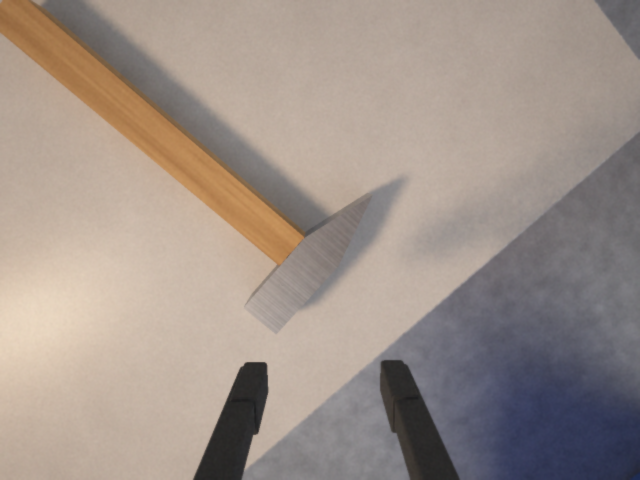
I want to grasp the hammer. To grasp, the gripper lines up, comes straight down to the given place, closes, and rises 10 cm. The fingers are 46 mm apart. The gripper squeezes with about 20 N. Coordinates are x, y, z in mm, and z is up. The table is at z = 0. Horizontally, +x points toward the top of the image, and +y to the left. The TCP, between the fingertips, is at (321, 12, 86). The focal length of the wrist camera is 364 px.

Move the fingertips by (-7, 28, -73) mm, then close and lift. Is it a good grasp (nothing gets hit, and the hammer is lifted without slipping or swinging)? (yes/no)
no
